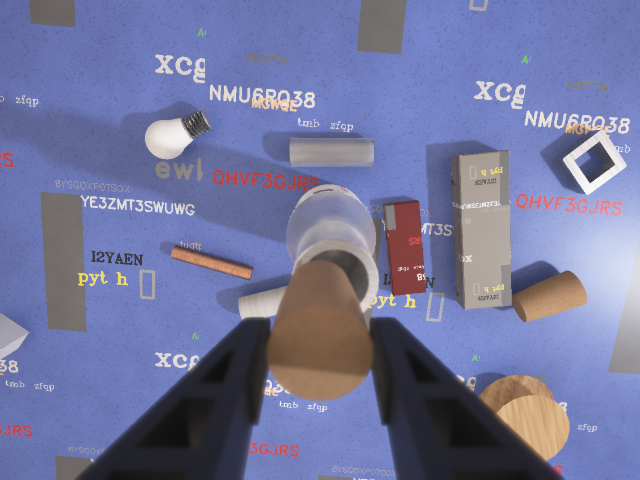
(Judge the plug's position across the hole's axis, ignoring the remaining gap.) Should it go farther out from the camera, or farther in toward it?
Farther out from the camera, 1.8 mm.
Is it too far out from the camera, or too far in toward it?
Too far in toward the camera, 1.8 mm.
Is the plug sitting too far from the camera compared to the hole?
No
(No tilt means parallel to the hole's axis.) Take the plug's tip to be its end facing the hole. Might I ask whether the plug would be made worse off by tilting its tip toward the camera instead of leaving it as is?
Yes
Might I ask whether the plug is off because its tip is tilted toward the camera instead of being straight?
Yes
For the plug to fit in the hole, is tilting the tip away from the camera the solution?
Yes
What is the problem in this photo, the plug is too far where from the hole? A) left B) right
A
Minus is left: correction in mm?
5.0 mm
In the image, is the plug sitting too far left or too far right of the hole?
Left
